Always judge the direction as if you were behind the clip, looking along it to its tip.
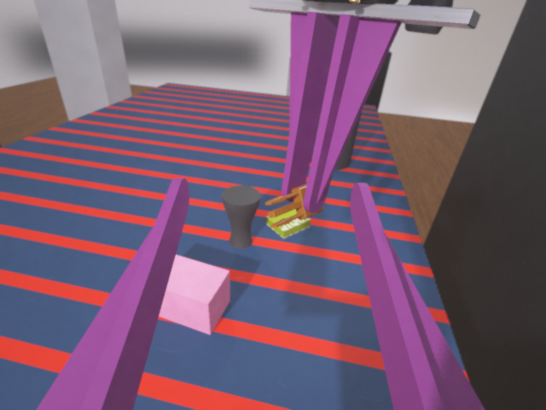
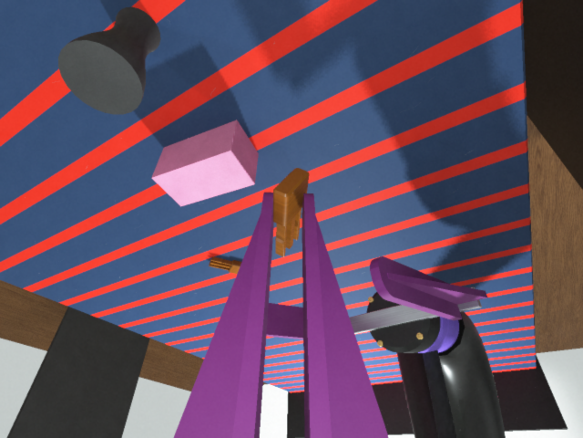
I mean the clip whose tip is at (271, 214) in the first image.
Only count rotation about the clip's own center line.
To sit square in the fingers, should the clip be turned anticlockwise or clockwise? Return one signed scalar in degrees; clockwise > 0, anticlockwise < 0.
-30
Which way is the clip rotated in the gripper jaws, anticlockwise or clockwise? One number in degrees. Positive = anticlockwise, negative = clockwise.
-30
